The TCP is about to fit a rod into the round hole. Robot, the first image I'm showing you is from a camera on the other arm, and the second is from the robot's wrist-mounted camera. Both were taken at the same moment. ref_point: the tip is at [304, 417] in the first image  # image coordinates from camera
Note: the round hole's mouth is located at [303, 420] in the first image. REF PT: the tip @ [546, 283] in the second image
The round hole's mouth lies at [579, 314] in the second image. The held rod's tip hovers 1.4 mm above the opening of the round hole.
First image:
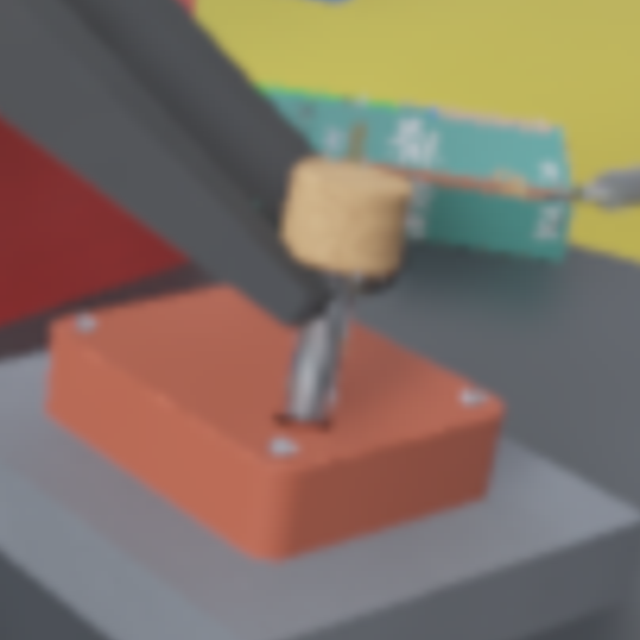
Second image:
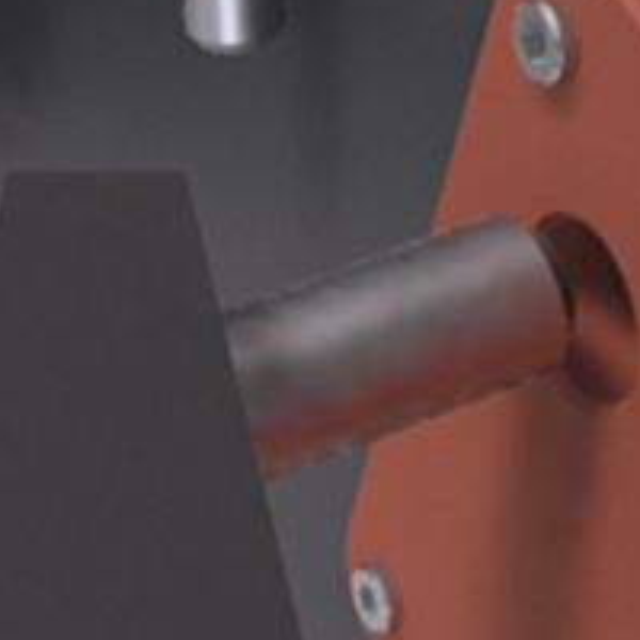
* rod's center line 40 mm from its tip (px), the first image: [352, 188]
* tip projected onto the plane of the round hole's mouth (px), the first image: [303, 425]
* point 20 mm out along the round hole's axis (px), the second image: [205, 415]
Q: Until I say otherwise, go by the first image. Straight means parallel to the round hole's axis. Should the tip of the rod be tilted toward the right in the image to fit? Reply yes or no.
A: yes
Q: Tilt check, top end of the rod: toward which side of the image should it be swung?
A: Left
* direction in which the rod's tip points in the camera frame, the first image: [-0.17, 0.96, 0.24]
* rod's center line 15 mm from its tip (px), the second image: [268, 387]
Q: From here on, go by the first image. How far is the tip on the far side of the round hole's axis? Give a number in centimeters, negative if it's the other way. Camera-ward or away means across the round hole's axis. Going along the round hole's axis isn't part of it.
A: -0.19
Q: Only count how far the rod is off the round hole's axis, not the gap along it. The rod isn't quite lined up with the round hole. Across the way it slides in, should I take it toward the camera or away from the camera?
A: away
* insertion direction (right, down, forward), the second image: [0.92, -0.22, 0.33]
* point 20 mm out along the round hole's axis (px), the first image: [320, 310]
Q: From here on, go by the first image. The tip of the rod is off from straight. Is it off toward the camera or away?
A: toward
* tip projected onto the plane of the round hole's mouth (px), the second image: [571, 276]
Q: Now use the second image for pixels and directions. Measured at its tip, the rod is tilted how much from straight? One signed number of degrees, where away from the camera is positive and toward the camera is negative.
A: -3.9°
